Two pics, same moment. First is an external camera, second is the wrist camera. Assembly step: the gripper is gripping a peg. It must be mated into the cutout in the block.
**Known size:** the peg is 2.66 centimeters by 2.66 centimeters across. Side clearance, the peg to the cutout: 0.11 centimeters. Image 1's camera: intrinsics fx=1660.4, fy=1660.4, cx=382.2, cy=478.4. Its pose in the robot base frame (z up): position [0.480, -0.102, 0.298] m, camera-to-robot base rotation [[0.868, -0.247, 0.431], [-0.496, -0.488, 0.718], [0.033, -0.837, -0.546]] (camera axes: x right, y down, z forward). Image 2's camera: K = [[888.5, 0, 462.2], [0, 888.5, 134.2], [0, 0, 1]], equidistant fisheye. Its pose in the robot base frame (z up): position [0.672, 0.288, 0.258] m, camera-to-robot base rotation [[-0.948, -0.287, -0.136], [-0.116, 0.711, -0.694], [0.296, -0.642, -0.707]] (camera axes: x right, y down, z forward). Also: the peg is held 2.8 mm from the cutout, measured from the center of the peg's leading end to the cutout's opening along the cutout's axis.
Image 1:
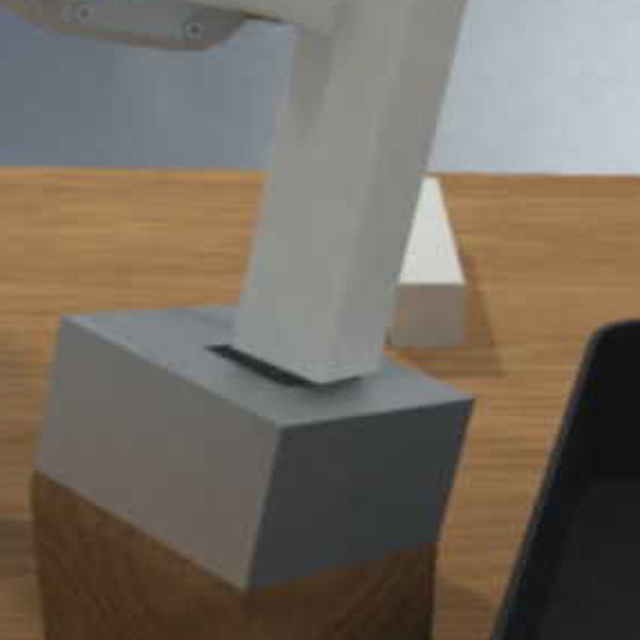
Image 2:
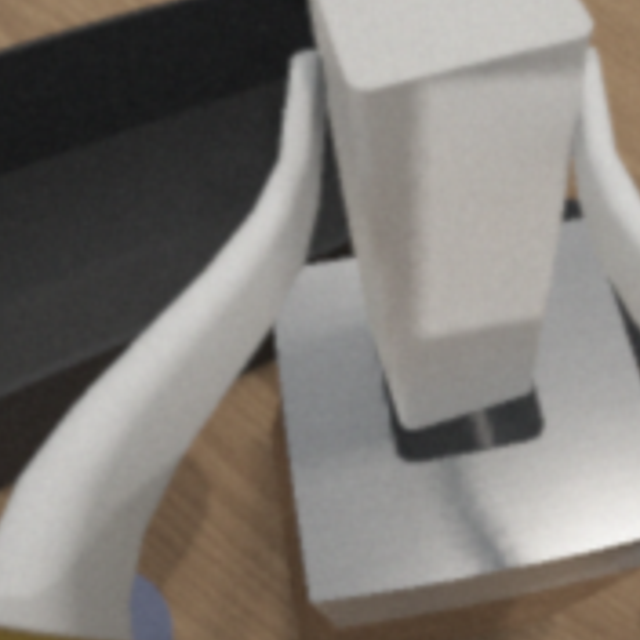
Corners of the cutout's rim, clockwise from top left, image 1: (198, 344), (279, 337), (366, 377), (286, 387)
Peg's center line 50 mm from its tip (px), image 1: (352, 148)
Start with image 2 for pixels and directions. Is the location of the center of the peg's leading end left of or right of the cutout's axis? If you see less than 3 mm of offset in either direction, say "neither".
neither
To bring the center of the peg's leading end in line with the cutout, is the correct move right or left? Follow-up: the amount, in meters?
Right, 0.002 m
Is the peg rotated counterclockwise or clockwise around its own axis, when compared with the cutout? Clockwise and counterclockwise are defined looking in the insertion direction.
Counterclockwise
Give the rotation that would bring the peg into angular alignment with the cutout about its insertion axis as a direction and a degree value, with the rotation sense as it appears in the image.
clockwise 7 deg
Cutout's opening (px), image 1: (282, 361)
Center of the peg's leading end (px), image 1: (305, 358)
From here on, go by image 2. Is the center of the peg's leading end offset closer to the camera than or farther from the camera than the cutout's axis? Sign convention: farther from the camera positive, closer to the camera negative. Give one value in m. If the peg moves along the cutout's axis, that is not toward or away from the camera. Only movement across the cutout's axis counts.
0.006
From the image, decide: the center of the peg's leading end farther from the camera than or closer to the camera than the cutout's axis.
Farther
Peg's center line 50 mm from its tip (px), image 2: (444, 214)
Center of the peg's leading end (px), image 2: (448, 353)
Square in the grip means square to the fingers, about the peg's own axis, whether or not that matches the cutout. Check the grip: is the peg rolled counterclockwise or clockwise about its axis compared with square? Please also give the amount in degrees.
Counterclockwise, 17°
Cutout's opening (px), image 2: (458, 383)
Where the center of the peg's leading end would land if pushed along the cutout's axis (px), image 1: (302, 369)
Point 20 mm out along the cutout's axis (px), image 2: (457, 341)
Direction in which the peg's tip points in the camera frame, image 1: [-0.23, 0.92, 0.33]
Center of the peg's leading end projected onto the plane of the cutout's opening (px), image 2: (449, 358)
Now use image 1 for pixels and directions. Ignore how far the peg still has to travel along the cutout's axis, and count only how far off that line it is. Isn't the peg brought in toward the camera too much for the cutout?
Yes
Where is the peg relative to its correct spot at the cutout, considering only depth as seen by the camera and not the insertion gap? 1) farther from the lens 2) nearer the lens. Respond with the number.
2
